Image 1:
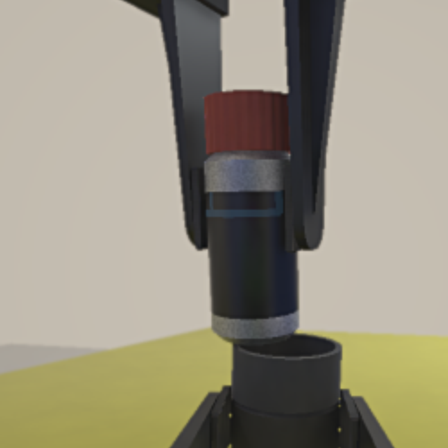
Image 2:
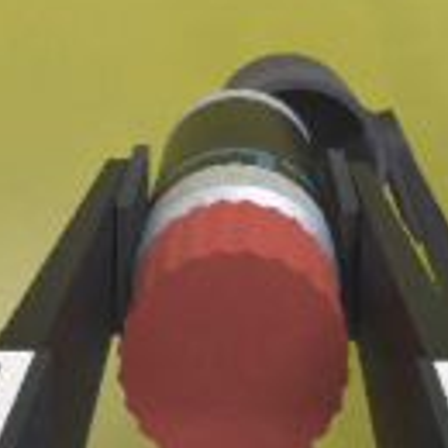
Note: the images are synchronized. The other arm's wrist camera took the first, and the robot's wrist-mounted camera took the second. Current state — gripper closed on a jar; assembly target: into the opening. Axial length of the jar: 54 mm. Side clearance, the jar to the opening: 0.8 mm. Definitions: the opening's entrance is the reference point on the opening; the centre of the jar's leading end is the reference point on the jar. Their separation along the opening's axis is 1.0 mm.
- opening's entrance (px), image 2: (298, 167)
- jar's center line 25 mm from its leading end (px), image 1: (252, 230)
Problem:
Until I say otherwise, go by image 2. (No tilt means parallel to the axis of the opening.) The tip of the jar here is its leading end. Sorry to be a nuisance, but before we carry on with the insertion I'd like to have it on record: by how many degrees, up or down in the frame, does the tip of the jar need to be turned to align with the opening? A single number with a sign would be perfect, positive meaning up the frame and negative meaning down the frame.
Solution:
-4°
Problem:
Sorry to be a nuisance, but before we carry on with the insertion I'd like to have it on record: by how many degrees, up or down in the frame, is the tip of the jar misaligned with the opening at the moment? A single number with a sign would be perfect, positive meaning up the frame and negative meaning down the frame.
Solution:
+4°
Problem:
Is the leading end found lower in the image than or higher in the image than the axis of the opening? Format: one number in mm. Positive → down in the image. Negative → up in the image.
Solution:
-2
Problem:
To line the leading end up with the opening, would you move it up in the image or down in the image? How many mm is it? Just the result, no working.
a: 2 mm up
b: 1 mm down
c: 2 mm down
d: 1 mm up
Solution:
c
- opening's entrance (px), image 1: (287, 344)
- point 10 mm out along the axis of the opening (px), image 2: (304, 187)
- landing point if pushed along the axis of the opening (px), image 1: (256, 338)
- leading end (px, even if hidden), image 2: (238, 158)
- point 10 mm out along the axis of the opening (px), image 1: (288, 301)
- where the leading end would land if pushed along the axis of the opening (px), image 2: (238, 156)
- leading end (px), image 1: (256, 334)
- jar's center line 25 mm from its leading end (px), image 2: (236, 228)
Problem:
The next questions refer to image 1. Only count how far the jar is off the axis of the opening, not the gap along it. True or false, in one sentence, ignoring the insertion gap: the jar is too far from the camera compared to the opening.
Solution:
True, it is too far from the camera.
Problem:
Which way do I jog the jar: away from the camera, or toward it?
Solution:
toward
